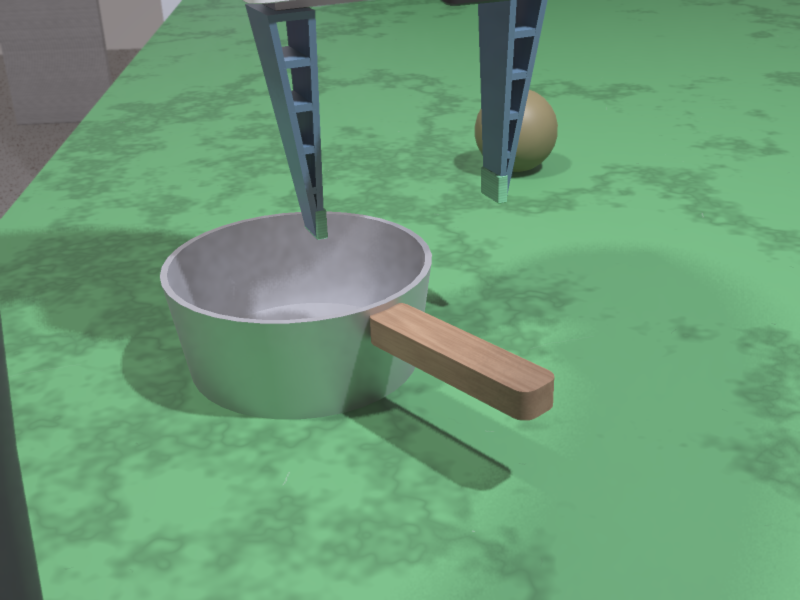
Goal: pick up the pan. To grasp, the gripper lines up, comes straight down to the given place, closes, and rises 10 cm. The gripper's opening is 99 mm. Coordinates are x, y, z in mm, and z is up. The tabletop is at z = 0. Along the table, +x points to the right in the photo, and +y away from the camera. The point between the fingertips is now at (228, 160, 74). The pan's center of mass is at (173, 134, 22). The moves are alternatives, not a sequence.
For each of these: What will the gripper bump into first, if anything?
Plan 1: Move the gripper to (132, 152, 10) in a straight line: The pan
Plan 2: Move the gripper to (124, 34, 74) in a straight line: Nothing
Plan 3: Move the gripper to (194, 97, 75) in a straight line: Nothing
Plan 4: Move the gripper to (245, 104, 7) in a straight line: The pan
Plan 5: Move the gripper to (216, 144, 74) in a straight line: Nothing
